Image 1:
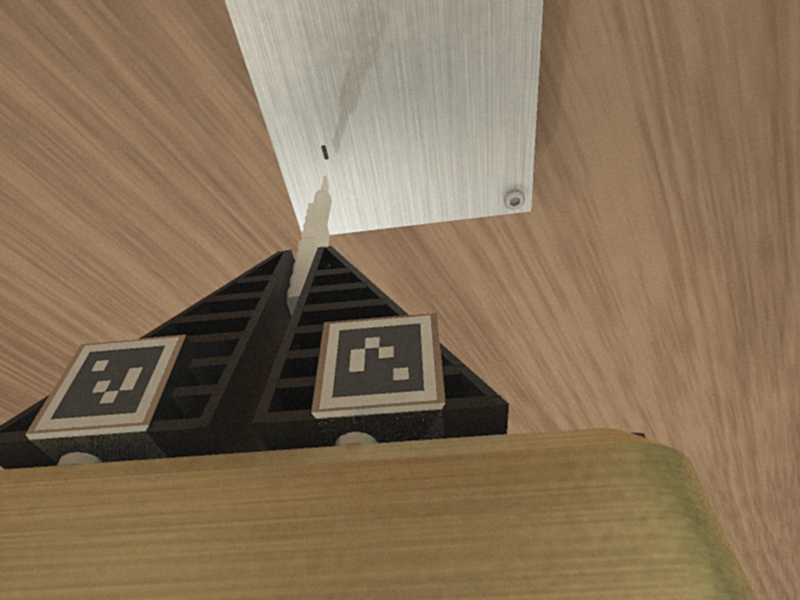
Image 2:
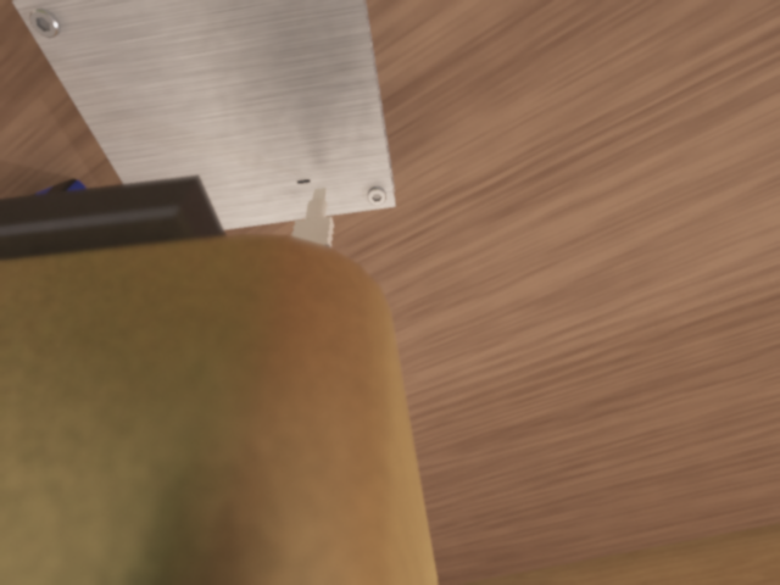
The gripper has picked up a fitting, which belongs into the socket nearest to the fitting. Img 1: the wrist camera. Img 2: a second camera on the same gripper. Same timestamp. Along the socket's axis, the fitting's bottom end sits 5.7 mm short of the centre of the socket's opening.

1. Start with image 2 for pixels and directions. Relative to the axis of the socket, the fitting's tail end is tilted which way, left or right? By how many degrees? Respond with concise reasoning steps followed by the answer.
Tip at [320, 189]
20 mm back along its center line: [314, 225]
If it were straight, that would be at [314, 225]
The difference has a component of 0.0 px left
At about 3.58 px/mm, that's 0.0 / 3.58 = 0.0 mm
Its tail end leans asin(0.0 / 20) = 0° that way
Answer: 0°
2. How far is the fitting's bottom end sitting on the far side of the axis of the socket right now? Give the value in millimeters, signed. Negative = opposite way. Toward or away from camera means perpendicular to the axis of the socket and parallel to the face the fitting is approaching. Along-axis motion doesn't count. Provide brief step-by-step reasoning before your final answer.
Image 2: tip at [320, 189], socket at [303, 181]
Image 1: tip at [326, 181], socket at [324, 152]
Let g be the gap along the axis, d the offset away from image 2's camera, and s the offset to the right in image 2
s ≈ 5.7 mm
In image 2 it looks 0.9 mm out along the axis: 0.51 g + 0.86 d - 0.03 s = 0.9
In image 1 it looks 2.0 mm across the axis (right is positive): -1.0 d - 0.02 s = 2.0
Solving: g = 5.7 mm, d = -2.1 mm
Answer: -2.1
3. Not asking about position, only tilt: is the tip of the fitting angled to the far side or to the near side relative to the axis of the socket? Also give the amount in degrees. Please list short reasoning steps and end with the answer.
Tip at [320, 189]
20 mm back along its center line: [314, 225]
If it were straight, that would be at [314, 225]
The difference has a component of 0.0 px to the far side
At about 2.89 px/mm, that's 0.0 / 2.89 = 0.0 mm
Its tail end leans asin(0.0 / 20) = 0° that way
Answer: 0°
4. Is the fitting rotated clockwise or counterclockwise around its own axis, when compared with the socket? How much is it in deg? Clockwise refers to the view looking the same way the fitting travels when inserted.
1° clockwise
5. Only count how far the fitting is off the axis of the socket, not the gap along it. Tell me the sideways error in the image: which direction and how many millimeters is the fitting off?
Right, 5.7 mm
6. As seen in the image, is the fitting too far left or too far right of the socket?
Too far right
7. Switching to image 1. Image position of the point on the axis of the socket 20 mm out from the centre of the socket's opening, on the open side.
[317, 189]
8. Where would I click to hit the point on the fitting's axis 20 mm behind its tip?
[318, 222]
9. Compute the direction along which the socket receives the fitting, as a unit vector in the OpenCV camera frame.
[-0.01, -0.69, 0.72]
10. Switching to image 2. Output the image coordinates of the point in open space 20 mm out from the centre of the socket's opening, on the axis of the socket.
[295, 215]
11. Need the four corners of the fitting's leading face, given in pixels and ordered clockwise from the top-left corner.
[313, 188], [326, 187], [327, 189], [314, 191]
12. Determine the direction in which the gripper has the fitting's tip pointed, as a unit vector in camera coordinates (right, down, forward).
[-0.02, -0.68, 0.73]
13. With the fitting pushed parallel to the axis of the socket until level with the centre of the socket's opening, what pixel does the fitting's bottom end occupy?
[322, 180]
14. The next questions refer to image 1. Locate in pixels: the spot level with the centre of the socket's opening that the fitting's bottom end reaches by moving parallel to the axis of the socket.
[328, 171]
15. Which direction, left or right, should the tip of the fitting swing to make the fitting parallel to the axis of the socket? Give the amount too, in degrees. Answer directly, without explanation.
0°
